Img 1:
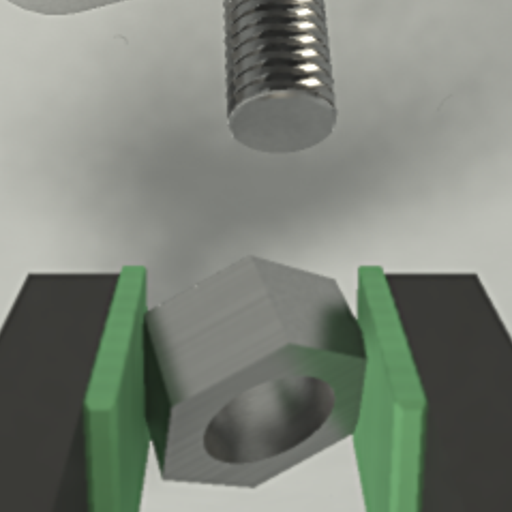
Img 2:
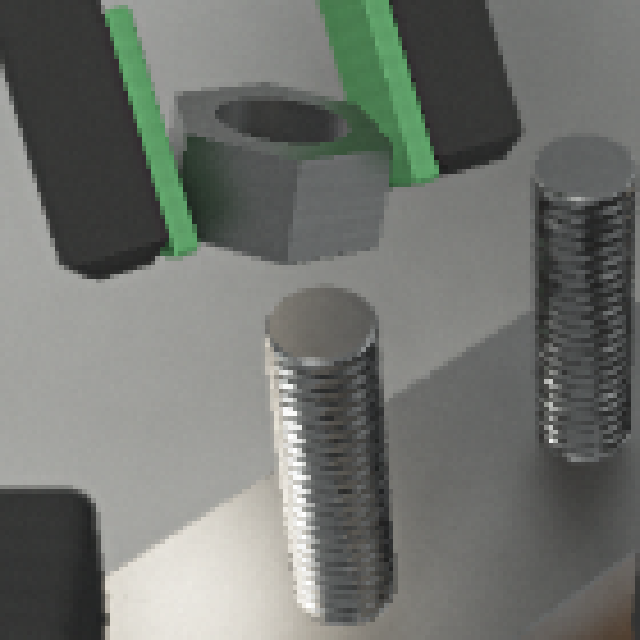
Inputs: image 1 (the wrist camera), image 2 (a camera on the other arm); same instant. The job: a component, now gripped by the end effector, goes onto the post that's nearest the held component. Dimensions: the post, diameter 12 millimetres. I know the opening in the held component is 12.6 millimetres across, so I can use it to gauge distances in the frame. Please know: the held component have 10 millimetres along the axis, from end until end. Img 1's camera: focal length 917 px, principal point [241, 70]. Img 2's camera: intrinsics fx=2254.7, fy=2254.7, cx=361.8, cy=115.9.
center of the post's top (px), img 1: [282, 126]
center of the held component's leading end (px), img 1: [234, 331]
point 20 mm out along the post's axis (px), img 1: [295, 305]
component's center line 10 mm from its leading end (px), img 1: [269, 419]
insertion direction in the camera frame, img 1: [-0.03, -0.80, 0.60]
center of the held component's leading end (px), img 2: [269, 221]
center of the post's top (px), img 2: [320, 322]
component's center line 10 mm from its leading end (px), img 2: [282, 122]
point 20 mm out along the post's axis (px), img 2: [307, 171]
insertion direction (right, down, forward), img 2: [0.06, 0.79, 0.61]
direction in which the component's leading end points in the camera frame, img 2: [-0.13, 0.94, 0.31]
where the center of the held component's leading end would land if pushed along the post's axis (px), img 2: [285, 373]
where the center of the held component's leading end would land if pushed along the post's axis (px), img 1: [229, 155]
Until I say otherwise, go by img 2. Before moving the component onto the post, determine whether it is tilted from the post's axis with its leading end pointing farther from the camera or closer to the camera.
closer
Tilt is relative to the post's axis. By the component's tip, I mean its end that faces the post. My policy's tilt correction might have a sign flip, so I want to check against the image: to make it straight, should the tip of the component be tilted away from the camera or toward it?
The tip should be tilted away from the camera.
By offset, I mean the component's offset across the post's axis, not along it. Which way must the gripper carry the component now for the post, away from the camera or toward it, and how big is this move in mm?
Away from the camera, 7.0 mm.
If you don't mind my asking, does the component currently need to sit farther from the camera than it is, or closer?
farther
